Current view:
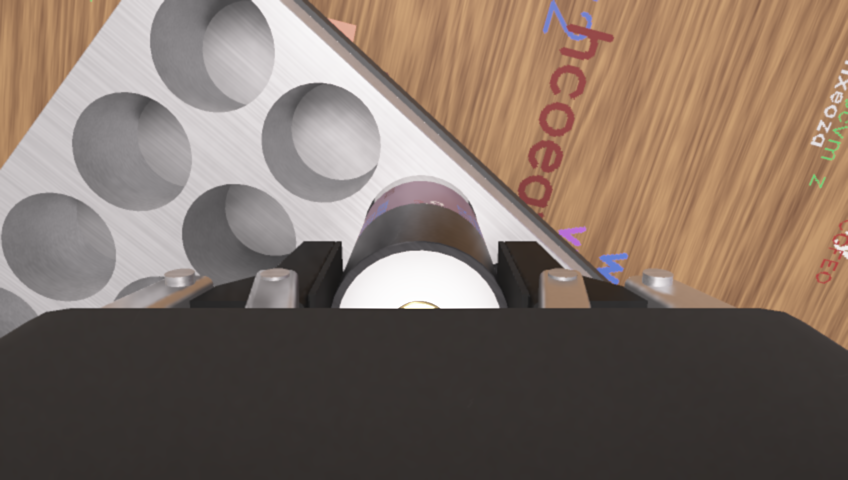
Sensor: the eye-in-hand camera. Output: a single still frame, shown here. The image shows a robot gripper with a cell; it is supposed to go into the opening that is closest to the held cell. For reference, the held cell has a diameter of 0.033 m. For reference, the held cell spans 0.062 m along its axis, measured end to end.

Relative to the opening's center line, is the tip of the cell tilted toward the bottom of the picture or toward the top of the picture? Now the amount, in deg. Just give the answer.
0 degrees

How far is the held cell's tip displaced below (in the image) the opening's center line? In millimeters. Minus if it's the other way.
0.1

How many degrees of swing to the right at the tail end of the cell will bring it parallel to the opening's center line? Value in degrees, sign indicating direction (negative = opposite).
0
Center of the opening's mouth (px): (420, 231)
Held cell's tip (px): (421, 238)
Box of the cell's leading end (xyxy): [362, 180, 479, 293]
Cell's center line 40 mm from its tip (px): (420, 288)
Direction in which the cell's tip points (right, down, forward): [0.00, -0.27, 0.96]
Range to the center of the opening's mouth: 17.0 cm
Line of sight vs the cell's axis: 16 degrees
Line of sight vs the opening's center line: 15 degrees
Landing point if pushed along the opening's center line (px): (421, 232)
